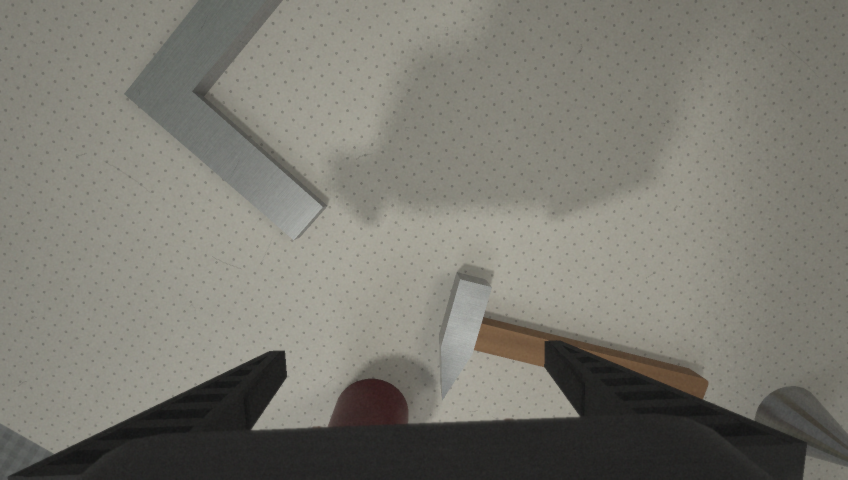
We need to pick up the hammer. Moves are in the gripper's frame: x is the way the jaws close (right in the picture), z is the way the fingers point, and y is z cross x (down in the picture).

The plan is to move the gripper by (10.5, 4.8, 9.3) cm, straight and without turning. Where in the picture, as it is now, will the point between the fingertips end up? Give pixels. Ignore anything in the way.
(584, 359)

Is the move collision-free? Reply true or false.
true
